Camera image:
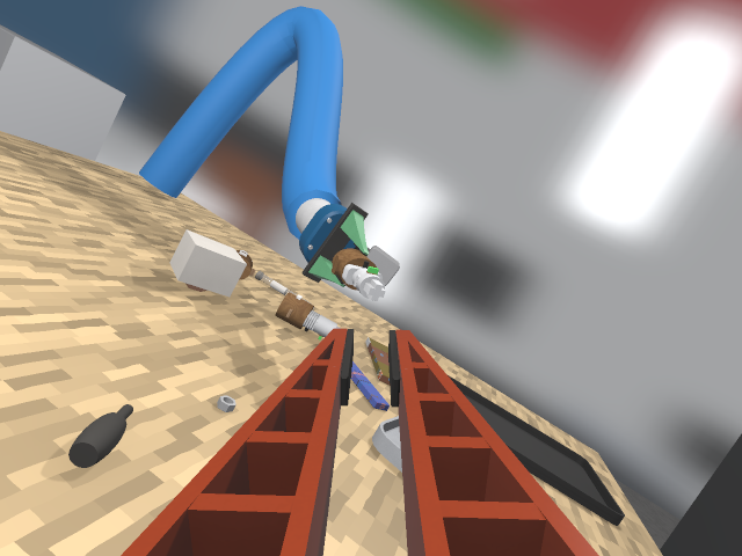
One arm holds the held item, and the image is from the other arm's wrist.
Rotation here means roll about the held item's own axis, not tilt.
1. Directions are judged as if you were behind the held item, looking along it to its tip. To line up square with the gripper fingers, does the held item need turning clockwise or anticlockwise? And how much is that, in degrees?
anticlockwise, 17°
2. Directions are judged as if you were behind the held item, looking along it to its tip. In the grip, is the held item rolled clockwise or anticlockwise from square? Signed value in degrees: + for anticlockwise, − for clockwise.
-17
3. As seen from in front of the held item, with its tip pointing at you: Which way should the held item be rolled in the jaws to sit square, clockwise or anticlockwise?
clockwise
